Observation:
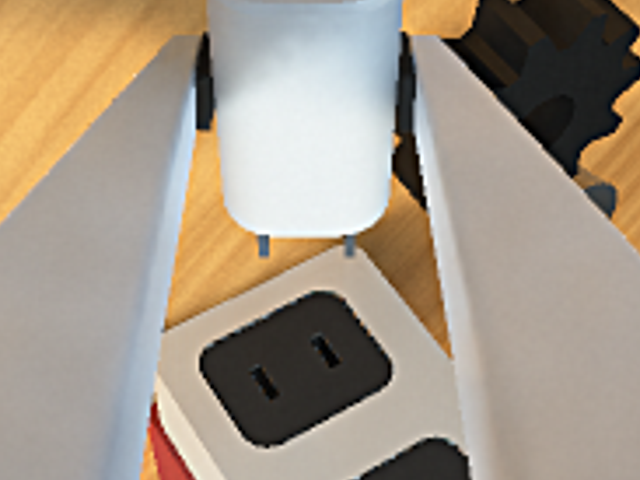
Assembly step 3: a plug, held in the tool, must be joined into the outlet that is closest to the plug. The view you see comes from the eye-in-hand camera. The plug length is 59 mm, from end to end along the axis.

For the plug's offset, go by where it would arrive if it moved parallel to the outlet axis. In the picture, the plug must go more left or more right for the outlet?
More left
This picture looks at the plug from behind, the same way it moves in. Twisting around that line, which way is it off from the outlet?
Clockwise.
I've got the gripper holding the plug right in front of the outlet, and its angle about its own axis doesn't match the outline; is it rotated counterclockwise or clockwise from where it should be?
It's rotated 32° clockwise from where it should be.
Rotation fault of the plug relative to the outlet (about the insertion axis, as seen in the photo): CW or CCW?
CW
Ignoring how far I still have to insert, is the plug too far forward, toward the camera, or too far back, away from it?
It's too far forward.
